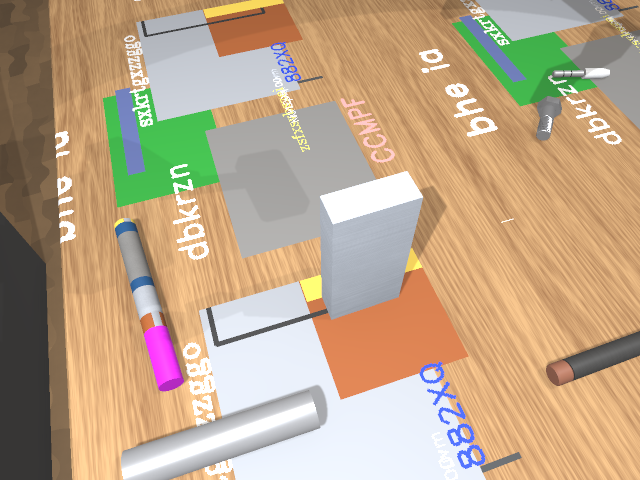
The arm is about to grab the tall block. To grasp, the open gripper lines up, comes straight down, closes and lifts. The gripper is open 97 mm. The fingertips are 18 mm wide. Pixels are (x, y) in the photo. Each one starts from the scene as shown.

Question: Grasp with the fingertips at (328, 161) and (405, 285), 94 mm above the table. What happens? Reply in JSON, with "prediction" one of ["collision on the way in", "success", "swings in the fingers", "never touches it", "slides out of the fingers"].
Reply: {"prediction": "success"}

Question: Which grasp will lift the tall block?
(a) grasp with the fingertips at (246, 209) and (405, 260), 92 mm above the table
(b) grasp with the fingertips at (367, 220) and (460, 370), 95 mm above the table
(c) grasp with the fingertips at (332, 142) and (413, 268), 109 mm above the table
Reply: (c)

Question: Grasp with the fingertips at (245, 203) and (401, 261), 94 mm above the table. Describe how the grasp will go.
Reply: It slips out as the fingers close.

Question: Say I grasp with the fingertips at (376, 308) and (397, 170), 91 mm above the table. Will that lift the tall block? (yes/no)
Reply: yes

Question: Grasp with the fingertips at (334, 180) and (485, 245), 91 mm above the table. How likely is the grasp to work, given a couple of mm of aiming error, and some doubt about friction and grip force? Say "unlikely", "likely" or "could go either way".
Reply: unlikely

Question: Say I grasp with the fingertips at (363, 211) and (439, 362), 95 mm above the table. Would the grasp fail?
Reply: Yes

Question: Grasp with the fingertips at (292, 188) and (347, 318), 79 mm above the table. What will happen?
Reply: It's held firmly, and lifts cleanly.

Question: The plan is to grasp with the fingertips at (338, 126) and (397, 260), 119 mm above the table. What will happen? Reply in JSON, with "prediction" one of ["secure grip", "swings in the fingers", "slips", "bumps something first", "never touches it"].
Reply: {"prediction": "never touches it"}

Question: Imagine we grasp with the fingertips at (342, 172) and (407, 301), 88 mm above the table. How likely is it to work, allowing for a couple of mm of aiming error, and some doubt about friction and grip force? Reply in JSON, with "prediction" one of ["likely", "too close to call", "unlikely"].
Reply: {"prediction": "likely"}
